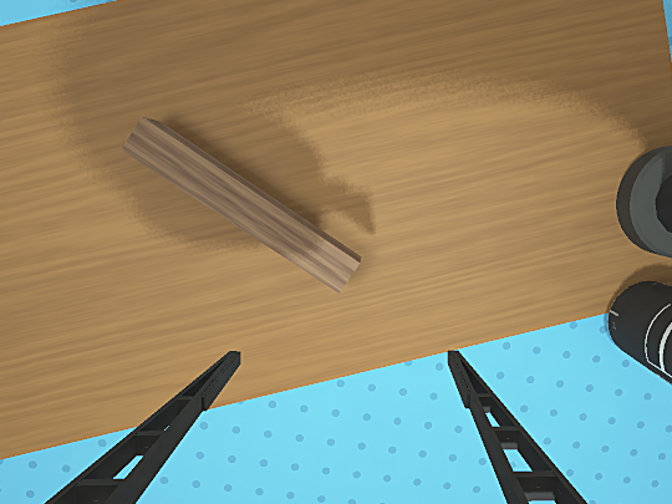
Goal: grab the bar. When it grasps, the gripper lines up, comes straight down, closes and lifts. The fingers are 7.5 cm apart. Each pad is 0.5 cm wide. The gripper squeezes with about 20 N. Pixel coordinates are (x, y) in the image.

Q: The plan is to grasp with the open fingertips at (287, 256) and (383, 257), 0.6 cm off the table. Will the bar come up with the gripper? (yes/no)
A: no
